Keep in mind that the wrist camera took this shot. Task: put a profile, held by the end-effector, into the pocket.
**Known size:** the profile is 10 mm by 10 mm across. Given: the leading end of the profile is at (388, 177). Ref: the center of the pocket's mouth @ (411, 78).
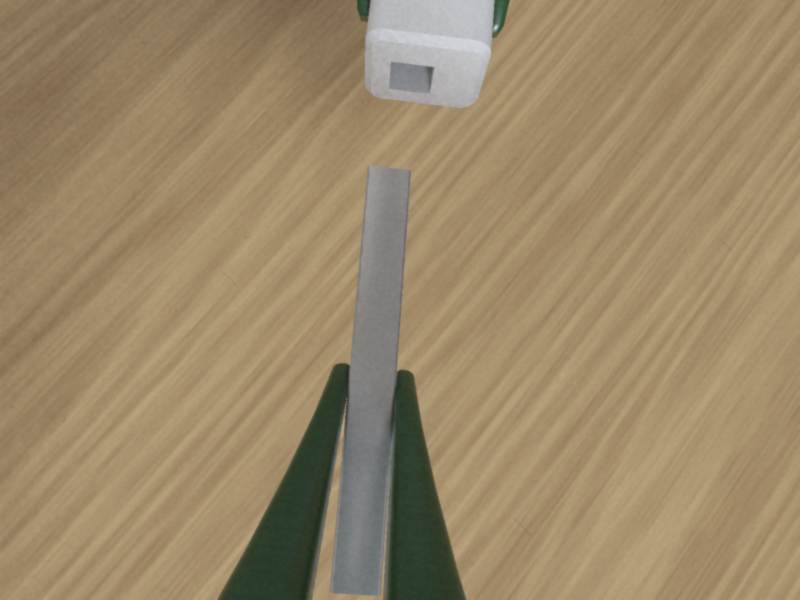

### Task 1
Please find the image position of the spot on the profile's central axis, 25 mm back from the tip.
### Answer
(380, 278)
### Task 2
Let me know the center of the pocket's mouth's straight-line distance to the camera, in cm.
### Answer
16.2 cm
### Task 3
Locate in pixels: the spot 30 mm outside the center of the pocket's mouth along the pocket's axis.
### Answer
(398, 187)
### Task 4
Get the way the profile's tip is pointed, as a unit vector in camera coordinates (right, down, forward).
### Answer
[0.07, -0.97, 0.24]
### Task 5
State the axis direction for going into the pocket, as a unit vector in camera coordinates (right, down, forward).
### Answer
[0.10, -0.95, 0.30]
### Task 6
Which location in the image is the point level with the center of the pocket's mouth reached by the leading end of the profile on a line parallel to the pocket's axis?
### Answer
(399, 81)
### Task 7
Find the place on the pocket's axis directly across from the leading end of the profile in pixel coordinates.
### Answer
(400, 175)
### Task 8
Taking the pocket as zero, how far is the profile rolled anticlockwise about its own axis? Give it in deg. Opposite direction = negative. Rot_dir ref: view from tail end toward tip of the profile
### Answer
-0.9
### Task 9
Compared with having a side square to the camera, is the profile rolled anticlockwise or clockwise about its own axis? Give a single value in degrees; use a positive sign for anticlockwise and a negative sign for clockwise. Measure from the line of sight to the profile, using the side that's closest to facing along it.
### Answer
-1.1
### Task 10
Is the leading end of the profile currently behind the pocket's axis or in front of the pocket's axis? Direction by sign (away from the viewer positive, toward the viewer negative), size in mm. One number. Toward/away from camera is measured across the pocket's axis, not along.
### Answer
1.6
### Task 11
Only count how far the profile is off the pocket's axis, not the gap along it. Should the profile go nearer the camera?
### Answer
Yes
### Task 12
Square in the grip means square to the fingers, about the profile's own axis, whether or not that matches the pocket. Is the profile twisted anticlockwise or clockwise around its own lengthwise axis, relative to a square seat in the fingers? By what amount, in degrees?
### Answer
Clockwise, 0.9°
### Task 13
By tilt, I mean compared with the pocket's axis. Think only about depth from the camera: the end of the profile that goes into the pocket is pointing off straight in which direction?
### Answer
Toward the camera
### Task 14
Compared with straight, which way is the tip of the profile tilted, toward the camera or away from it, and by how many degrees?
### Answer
Toward the camera, 3.3°
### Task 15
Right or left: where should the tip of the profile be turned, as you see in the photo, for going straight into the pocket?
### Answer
right
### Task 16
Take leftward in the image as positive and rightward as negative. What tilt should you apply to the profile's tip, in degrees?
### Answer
-1.9°
